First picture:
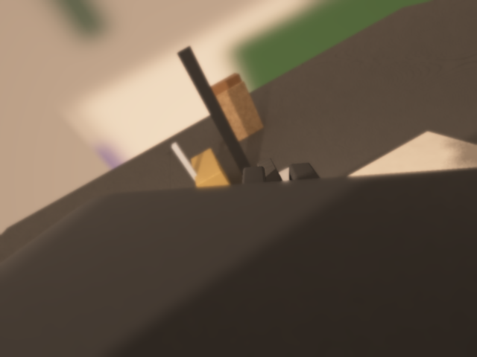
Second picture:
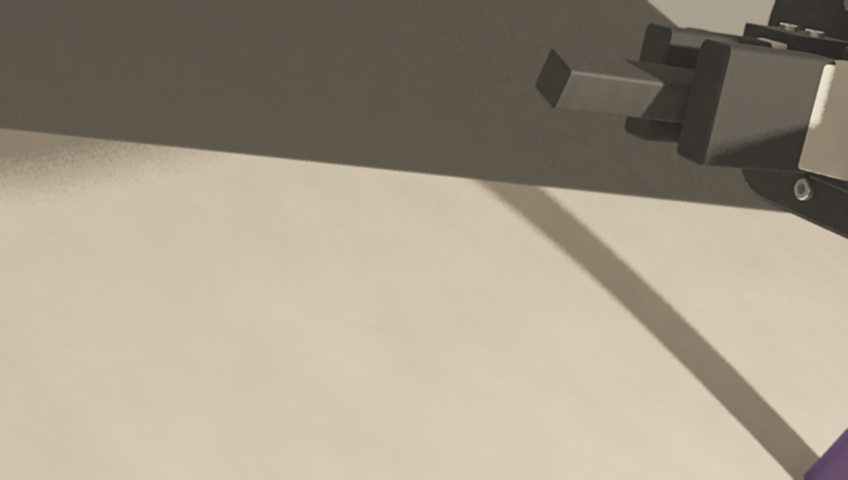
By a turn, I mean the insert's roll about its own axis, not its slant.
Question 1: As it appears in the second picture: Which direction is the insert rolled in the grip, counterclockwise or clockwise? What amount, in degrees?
clockwise, 20°
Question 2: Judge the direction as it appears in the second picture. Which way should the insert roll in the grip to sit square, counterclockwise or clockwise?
counterclockwise
